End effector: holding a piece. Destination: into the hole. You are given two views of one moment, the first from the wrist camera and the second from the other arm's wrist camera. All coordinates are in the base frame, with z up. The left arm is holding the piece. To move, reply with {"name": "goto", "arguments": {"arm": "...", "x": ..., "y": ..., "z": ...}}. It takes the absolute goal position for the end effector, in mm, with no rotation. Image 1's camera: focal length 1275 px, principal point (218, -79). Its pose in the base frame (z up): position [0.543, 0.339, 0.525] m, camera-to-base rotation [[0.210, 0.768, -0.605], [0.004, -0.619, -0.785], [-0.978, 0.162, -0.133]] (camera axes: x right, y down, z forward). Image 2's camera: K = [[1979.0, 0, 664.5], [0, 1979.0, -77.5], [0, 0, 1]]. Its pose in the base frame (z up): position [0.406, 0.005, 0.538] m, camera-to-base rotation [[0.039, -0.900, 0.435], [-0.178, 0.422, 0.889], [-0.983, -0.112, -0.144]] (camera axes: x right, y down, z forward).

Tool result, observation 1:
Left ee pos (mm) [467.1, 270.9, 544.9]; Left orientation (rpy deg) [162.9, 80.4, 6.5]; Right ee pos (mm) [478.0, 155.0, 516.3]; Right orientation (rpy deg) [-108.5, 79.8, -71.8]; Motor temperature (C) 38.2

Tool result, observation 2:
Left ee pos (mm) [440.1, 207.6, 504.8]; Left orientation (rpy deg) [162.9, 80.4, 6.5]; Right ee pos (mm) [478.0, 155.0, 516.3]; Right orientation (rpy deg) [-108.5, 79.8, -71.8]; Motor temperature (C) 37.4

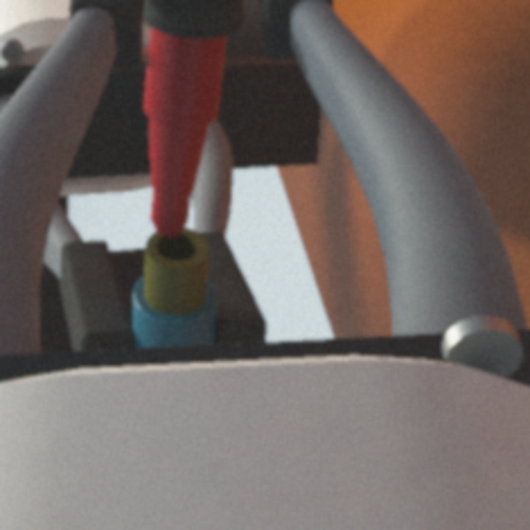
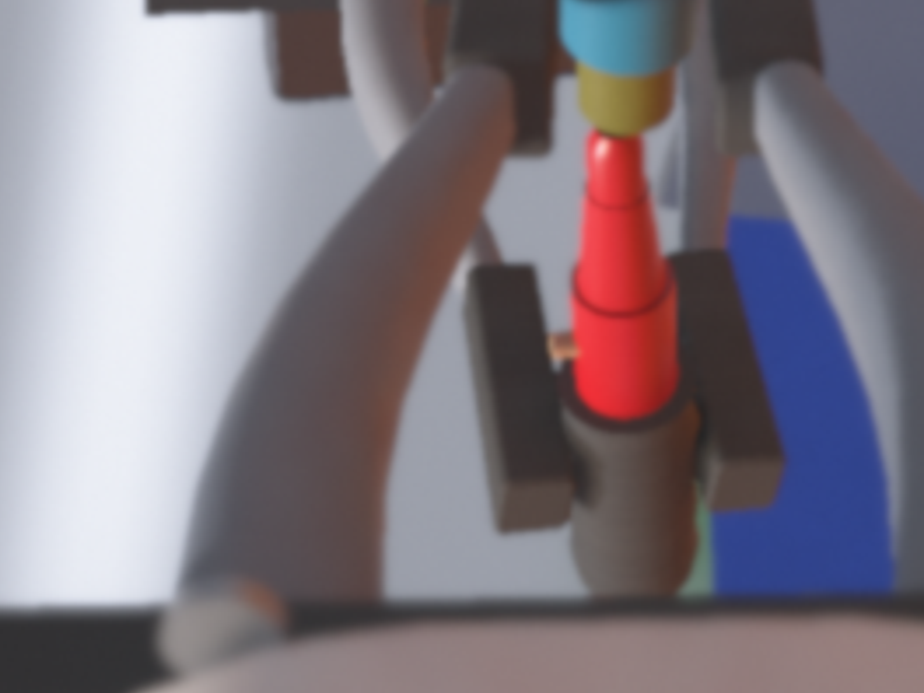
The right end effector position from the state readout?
[478.0, 155.0, 516.3]

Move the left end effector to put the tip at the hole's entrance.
{"name": "goto", "arguments": {"arm": "left", "x": 442.4, "y": 206.5, "z": 504.0}}
